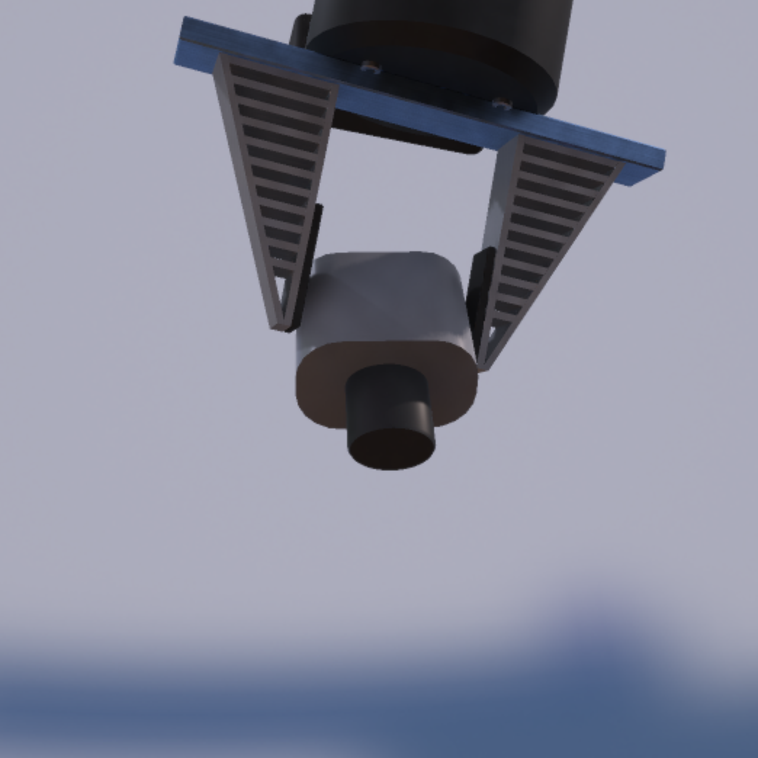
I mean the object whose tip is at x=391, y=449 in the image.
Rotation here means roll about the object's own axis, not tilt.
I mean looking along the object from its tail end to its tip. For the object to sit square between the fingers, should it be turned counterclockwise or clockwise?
counterclockwise
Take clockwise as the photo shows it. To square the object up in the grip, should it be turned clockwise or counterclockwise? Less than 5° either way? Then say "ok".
clockwise
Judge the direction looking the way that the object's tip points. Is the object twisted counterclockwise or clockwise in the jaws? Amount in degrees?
clockwise, 17°
